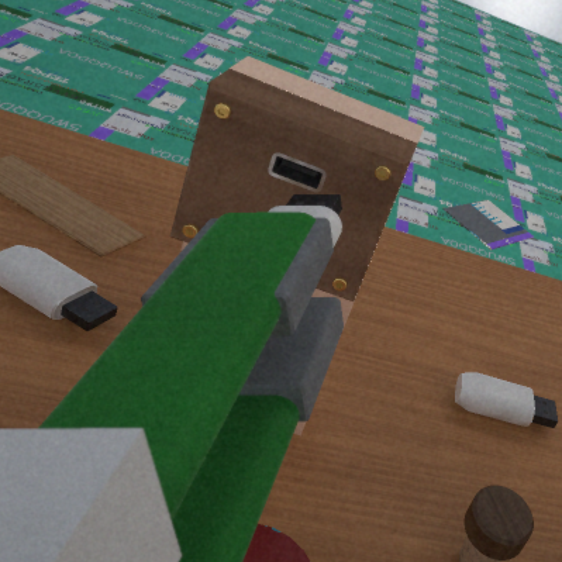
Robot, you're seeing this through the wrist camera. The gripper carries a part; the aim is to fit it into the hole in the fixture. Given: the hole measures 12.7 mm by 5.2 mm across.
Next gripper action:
Turn the part 23.7° clockwise, as seen from its back end. Move the part 8.0 mm to the left and 3.6 mm toward the top of the picture. Then push it straight in.
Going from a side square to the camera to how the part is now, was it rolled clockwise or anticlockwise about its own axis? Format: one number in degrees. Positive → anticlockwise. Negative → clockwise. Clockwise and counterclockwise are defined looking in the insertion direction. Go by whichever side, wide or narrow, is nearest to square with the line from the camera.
35.1
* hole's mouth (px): [297, 172]
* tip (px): [318, 201]
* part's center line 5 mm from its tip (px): [312, 210]
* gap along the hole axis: 10.2 mm
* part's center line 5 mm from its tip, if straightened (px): [312, 210]
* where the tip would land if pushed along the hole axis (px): [328, 184]
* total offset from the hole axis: 8.8 mm
